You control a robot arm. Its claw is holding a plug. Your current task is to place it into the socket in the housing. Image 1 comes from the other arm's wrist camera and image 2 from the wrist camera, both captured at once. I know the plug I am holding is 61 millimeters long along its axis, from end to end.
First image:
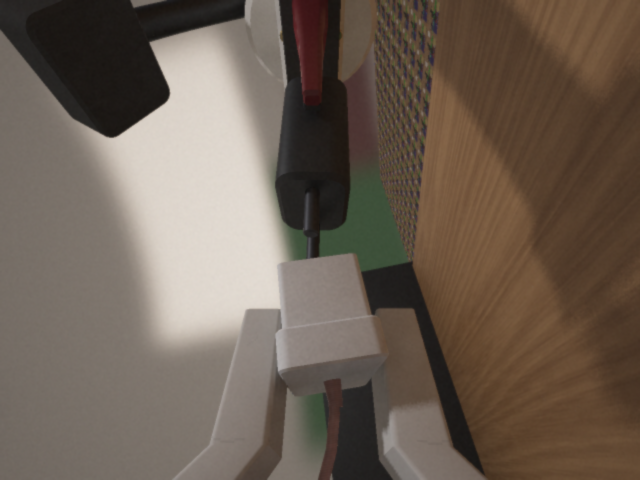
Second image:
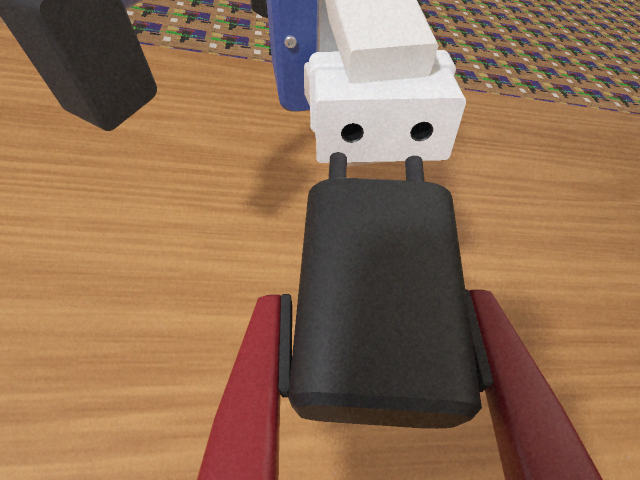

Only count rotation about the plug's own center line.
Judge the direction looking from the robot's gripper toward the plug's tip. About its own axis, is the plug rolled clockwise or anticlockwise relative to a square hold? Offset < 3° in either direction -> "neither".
neither

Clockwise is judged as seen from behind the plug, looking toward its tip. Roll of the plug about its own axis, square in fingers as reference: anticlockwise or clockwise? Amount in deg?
0°
